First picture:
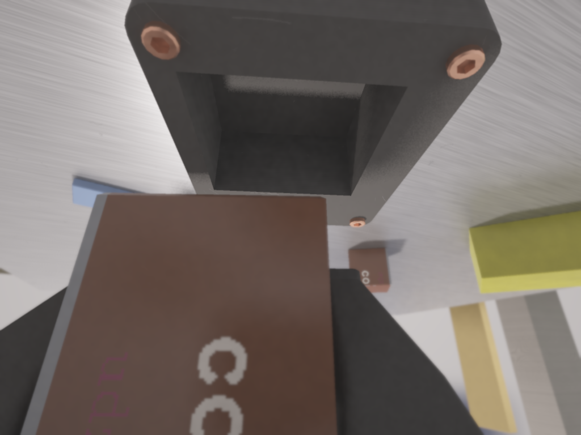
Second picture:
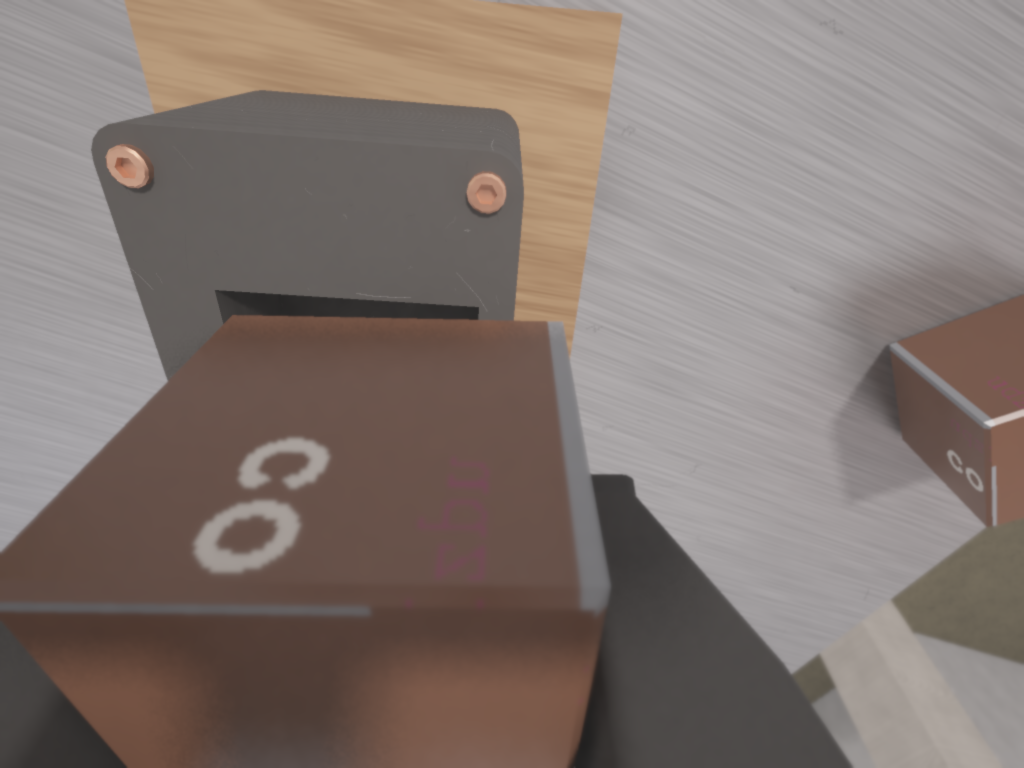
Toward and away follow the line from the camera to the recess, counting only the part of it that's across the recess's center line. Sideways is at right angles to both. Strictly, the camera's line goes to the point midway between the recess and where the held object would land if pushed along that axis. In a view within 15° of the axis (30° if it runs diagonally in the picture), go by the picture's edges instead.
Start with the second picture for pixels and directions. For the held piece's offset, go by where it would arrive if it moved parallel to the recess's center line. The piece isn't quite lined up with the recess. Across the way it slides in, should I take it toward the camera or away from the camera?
away
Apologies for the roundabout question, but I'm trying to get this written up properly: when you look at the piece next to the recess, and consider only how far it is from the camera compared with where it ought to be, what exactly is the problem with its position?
It's too close to the camera
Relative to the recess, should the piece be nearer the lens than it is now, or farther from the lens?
Farther
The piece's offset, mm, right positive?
10.0 mm
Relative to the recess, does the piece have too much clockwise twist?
No.
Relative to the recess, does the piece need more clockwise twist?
Yes.
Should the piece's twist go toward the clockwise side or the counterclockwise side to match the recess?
clockwise
